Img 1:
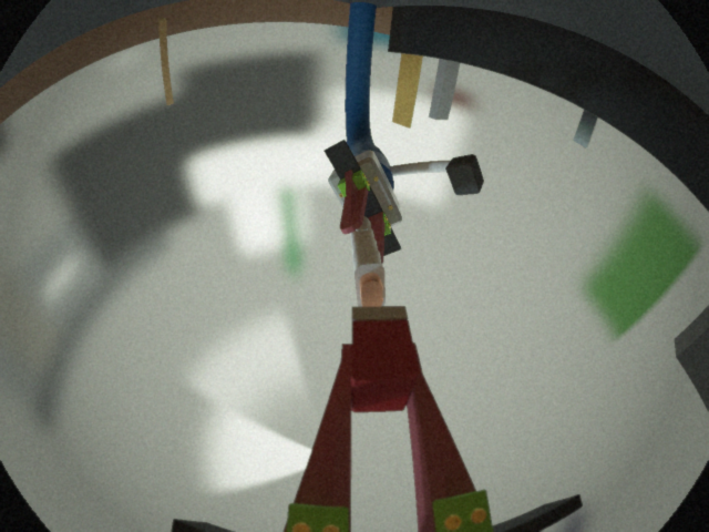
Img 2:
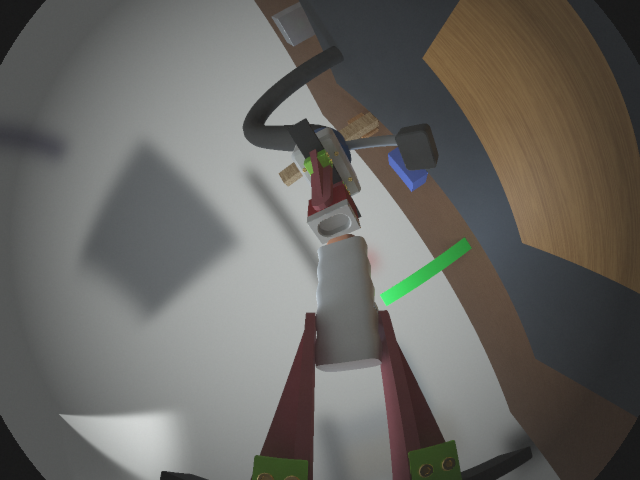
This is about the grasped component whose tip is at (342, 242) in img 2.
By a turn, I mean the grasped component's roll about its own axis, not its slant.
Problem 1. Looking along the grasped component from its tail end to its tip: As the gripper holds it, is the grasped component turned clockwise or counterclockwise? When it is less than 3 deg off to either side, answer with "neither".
Counterclockwise
